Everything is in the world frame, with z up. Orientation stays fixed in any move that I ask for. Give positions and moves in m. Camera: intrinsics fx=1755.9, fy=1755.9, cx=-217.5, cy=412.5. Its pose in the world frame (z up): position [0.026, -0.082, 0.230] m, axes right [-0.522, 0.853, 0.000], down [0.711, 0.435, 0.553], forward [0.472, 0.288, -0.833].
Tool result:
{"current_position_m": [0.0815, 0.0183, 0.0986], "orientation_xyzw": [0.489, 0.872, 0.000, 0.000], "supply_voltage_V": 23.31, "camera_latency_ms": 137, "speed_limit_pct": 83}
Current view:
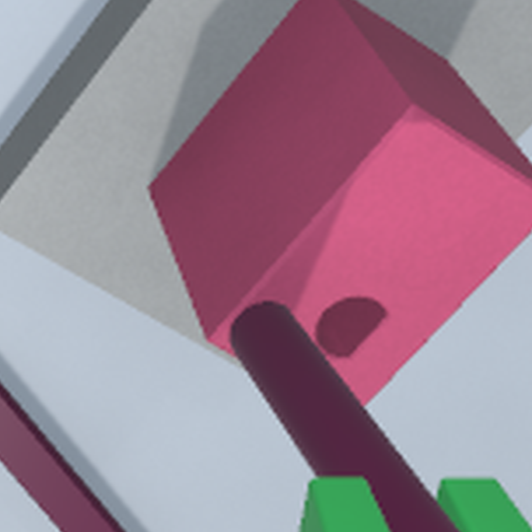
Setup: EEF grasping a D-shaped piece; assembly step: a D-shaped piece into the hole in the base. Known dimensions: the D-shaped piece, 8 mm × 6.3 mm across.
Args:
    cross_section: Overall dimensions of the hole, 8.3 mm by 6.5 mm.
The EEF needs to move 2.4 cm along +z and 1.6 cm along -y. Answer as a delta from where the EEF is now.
[0.0000, -0.0160, 0.0240]
